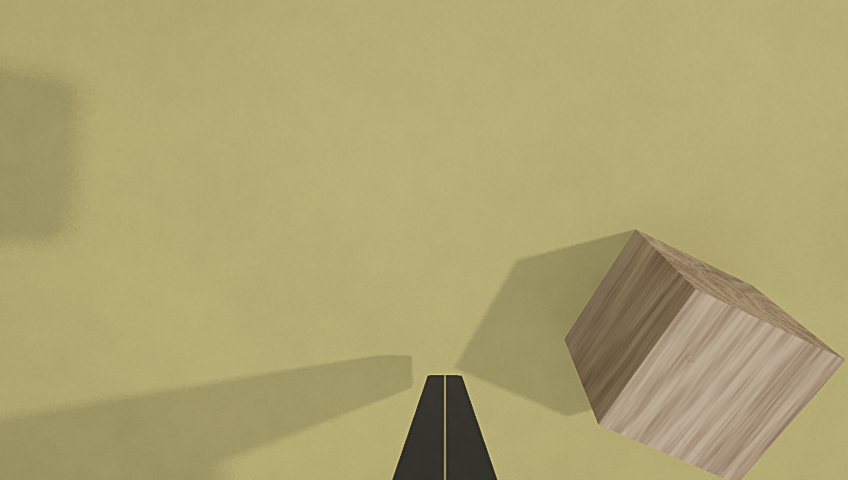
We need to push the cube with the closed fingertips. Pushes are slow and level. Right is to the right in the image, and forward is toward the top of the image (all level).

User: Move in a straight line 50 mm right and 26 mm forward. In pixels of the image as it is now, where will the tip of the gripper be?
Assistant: (676, 291)

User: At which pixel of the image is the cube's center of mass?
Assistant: (683, 348)

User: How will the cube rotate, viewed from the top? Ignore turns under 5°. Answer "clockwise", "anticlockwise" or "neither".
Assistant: clockwise

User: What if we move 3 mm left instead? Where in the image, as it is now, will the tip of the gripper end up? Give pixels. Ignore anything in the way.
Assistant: (433, 388)

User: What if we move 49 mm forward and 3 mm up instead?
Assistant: (448, 187)
